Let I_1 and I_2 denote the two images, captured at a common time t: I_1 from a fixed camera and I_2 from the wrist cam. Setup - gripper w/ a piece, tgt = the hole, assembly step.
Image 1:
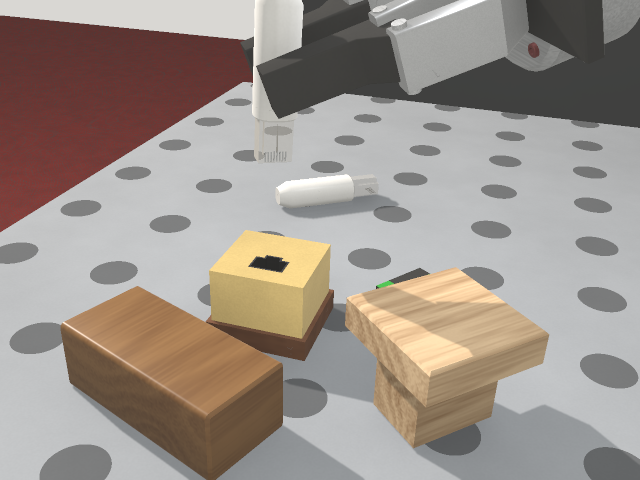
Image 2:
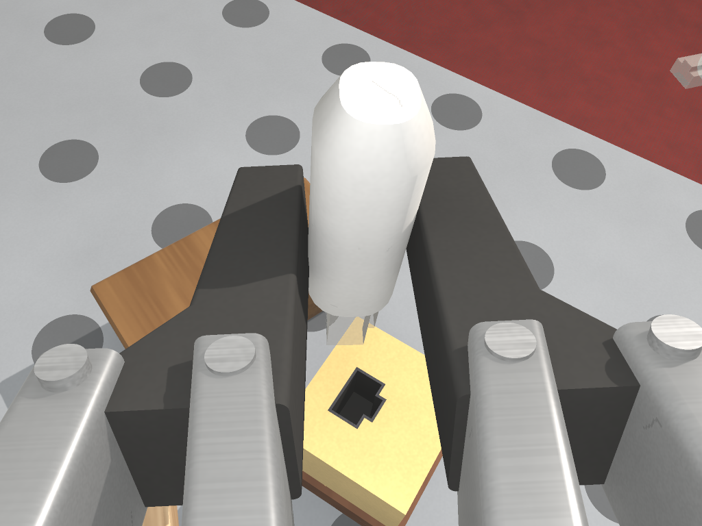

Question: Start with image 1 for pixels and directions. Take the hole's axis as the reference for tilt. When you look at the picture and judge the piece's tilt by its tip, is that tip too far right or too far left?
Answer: The tip is too far left.
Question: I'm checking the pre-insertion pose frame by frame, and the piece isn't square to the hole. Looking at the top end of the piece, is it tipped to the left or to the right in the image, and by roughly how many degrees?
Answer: To the right, about 2.3°
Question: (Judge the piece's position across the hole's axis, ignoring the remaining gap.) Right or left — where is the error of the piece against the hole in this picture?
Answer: Right
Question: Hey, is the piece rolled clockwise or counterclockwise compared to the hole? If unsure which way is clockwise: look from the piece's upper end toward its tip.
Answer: counterclockwise
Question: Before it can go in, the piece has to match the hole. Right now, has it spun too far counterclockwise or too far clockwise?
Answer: counterclockwise
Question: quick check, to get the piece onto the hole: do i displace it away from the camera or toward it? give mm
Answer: away from the camera, 5 mm
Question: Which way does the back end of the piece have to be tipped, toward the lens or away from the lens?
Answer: Toward the lens
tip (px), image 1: [272, 159]
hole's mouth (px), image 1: [268, 264]
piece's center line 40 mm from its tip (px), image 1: [277, 39]
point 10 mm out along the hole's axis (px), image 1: [268, 240]
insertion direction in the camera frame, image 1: [-0.03, 0.89, 0.46]
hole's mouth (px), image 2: [357, 397]
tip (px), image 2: [343, 316]
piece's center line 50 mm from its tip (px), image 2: [373, 135]
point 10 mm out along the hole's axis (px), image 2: [359, 382]
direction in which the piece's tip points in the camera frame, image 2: [-0.08, 0.49, 0.87]
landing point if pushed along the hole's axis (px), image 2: [335, 398]
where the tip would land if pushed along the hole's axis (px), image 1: [273, 271]
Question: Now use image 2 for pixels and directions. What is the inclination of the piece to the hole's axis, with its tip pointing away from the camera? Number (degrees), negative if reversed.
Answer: 2.4
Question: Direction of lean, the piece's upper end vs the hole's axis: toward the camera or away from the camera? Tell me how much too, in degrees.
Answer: toward, 2.4°
